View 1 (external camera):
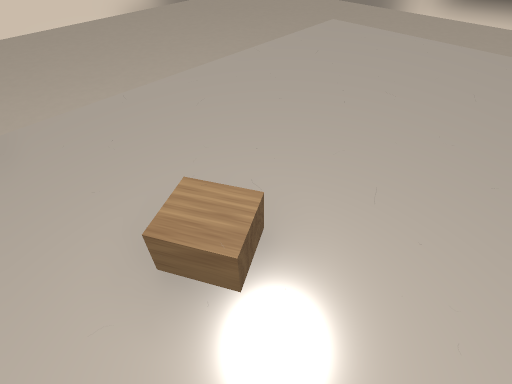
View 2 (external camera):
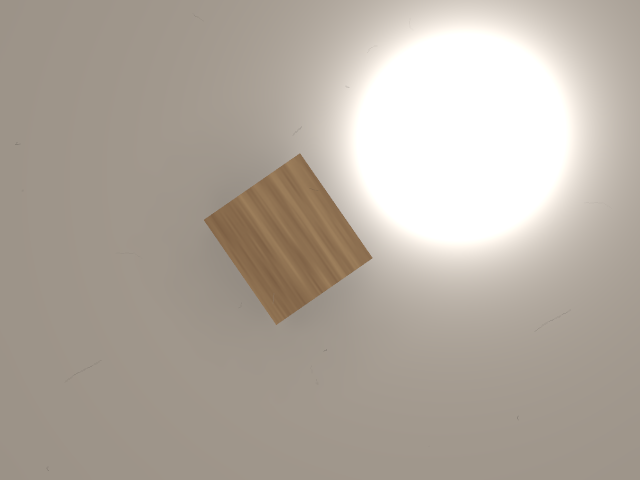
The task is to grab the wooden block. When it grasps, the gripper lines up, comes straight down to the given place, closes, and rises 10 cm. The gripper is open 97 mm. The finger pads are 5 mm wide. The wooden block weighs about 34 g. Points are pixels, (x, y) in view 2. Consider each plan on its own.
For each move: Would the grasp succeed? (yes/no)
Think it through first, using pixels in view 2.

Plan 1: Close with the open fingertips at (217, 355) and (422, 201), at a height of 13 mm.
Way in: clear.
The fingers overlap it by 16 mm from their tips.
Width at the pads: 41 mm
Once gripped, the pads press on it head-on.
Weight: about 34 g
Center of mass: (289, 239), 19 mm horizontally from the middle of where it's gripped
The pads can hold that.
Answer: yes

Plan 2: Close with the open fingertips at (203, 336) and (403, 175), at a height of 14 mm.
Way in: clear.
The fingers overlap it by 15 mm from their tips.
Width at the pads: 41 mm
Once gripped, the pads press on it head-on.
Weight: about 34 g
Center of mass: (289, 239), 8 mm horizontally from the middle of where it's gripped
The pads can hold that.
Answer: yes

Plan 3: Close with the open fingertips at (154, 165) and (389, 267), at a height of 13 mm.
Way in: clear.
The fingers overlap it by 16 mm from their tips.
Width at the pads: 53 mm
Once gripped, the pads press on it about 15° from head-on.
Weight: about 34 g
Center of mass: (289, 239), 8 mm horizontally from the middle of where it's gripped
The pads can hold that.
Answer: yes

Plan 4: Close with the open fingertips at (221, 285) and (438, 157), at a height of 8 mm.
Way in: clear.
The fingers overlap it by 21 mm from their tips.
Width at the pads: 41 mm
Once gripped, the pads press on it head-on.
Weight: about 34 g
Center of mass: (289, 239), 2 mm horizontally from the middle of where it's gripped
The pads can hold that.
Answer: yes

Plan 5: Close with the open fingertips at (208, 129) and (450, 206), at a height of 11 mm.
Way in: clear.
The fingers overlap it by 18 mm from their tips.
They only catch its edge, so the first finger pushes it aside.
Answer: no

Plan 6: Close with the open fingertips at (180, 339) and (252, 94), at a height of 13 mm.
Way in: clear.
The fingers overlap it by 16 mm from their tips.
They meet a corner or a slope.
That's too steep for friction to hold.
Answer: no
